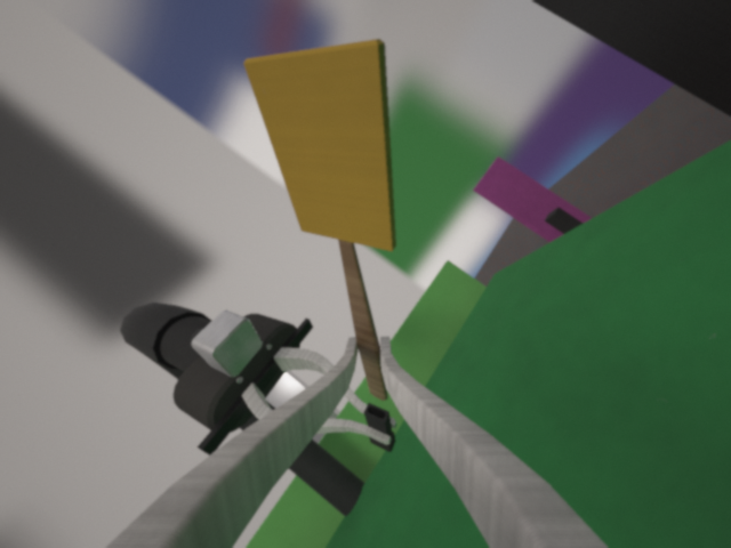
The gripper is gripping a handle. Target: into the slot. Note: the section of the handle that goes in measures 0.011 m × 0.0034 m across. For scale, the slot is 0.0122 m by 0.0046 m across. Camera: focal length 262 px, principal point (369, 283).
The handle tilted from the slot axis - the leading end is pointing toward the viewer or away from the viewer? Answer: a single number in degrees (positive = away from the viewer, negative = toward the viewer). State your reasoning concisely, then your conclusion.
If it were straight, the handle would be seen about 26° from end-on
It's seen about 23° from end-on
Its rear end leans 26 - 23 = 3° toward the viewer, so its leading end points away from the viewer
=> 3

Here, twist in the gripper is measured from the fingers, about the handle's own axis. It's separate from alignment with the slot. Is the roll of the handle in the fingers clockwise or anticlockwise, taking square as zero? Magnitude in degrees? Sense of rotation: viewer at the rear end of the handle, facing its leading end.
28 degrees clockwise

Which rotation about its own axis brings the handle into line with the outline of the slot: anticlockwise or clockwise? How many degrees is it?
2 degrees anticlockwise

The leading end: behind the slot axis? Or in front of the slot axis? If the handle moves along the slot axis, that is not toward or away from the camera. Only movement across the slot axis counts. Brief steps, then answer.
Leading end at (379, 397), slot at (376, 412)
Gap along the axis ≈ 26.5 mm
Pushed straight in, it lands at (383, 417)
Its miss has a component of 6.1 px toward the viewer
Scale that way ≈ 1.64 px/mm
Offset = 6.1 / 1.64 = 3.7 mm
=> in front

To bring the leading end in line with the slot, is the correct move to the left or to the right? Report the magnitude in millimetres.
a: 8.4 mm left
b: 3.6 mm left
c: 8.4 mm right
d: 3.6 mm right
b

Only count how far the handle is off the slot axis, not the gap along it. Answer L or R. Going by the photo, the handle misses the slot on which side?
R
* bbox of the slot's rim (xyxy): [367, 406, 385, 418]
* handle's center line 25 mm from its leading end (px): (374, 375)
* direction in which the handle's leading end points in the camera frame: [0.12, 0.72, 0.69]
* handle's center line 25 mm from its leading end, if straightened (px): (374, 373)
